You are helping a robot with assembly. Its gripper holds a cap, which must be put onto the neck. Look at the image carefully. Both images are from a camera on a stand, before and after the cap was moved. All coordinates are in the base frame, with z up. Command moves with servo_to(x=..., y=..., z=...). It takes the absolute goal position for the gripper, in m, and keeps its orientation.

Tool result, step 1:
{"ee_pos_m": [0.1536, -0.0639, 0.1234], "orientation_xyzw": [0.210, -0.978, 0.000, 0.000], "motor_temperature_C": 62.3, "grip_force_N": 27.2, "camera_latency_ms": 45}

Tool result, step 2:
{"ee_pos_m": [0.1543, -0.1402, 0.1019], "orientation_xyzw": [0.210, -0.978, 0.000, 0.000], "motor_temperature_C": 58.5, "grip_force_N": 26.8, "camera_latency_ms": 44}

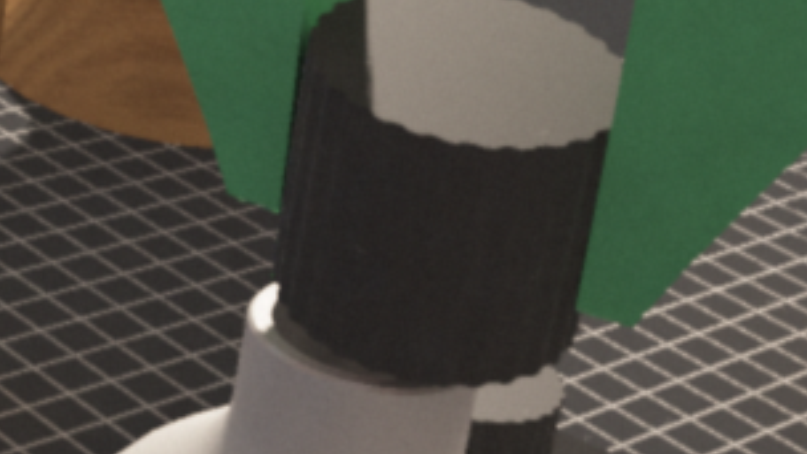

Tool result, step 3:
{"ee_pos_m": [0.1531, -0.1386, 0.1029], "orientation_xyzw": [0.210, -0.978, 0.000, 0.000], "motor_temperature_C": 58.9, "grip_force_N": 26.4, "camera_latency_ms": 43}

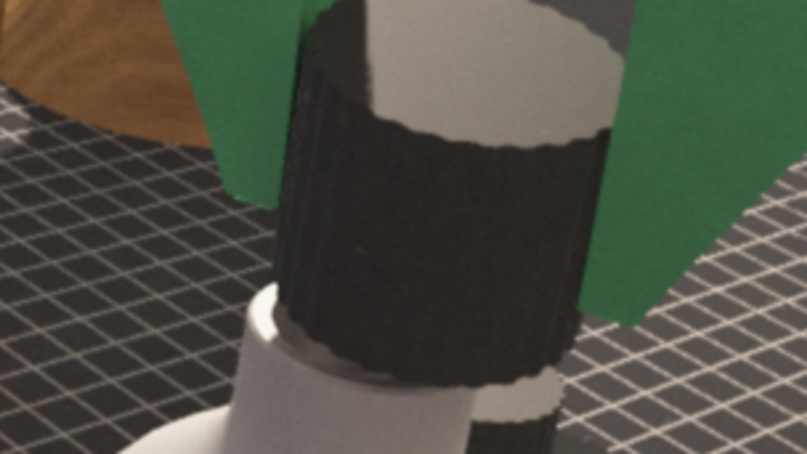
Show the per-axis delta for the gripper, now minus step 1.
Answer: [-0.0005, -0.0747, -0.0205]
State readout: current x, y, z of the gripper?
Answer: [0.1531, -0.1386, 0.1029]
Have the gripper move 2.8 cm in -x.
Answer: servo_to(x=0.1251, y=-0.1386, z=0.1029)
